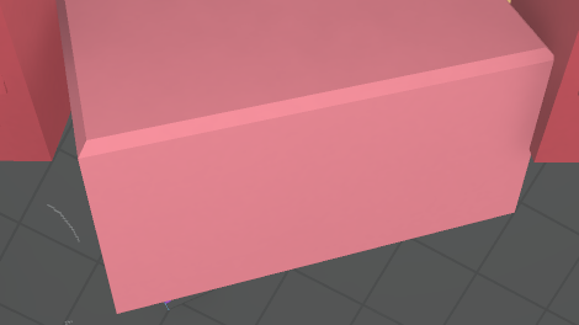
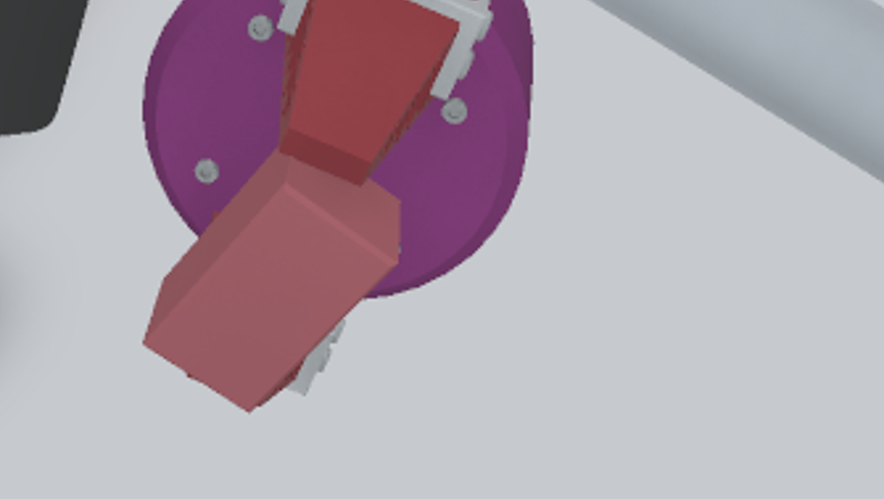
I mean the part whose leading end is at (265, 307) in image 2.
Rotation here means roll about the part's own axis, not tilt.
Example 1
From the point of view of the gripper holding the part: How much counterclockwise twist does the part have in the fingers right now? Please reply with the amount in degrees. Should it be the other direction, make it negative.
+17
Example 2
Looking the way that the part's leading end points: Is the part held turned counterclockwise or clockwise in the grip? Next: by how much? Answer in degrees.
counterclockwise, 17°
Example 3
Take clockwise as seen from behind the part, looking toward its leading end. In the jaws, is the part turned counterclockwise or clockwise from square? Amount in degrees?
counterclockwise, 17°
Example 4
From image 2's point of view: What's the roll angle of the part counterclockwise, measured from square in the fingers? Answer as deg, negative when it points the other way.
-17
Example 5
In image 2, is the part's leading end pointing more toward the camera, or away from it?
toward
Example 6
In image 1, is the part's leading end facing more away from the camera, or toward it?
away
